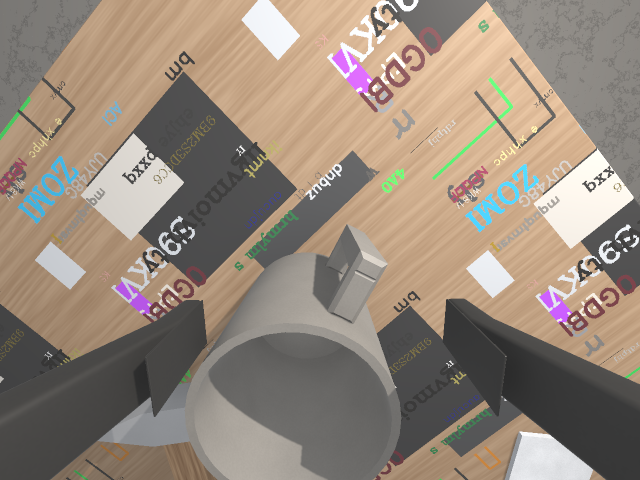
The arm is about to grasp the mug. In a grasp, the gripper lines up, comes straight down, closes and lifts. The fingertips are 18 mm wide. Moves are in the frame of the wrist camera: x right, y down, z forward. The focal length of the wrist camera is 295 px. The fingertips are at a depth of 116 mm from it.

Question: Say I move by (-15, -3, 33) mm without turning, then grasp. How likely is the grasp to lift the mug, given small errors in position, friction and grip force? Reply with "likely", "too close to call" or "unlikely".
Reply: too close to call
